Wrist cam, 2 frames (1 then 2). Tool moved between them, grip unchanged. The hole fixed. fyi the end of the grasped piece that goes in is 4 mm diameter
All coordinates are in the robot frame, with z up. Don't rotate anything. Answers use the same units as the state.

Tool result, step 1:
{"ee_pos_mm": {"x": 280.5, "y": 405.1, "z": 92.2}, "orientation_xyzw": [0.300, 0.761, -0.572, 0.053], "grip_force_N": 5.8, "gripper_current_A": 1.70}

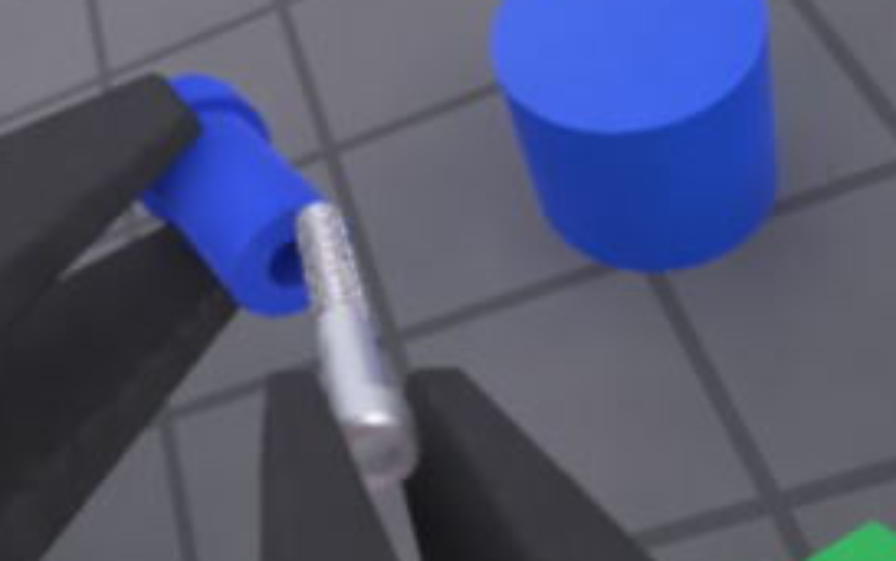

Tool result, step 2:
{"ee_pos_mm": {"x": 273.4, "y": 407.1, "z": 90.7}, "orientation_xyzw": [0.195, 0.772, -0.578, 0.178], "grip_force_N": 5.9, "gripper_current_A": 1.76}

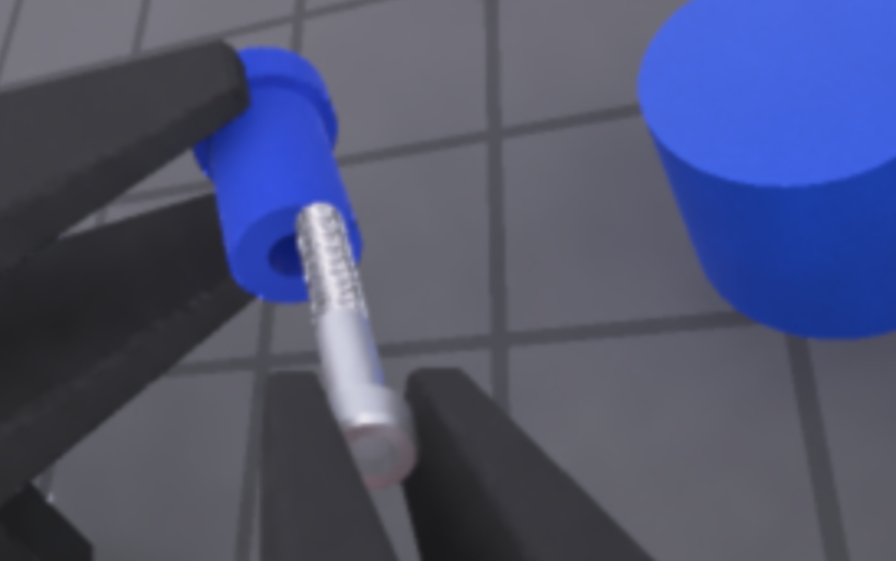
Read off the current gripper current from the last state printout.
1.76 A
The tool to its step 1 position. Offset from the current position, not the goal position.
{"x": 7.1, "y": -2.0, "z": 1.5}
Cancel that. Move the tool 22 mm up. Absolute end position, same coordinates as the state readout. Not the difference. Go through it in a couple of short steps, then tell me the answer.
Now at {"x": 273.4, "y": 407.1, "z": 90.7}
Move by {"x": 0.0, "y": 0.0, "z": 22.0}
x: 273.4 + 0.0 = 273.4
y: 407.1 + 0.0 = 407.1
z: 90.7 + 22.0 = 112.7
=> {"x": 273.4, "y": 407.1, "z": 112.7}
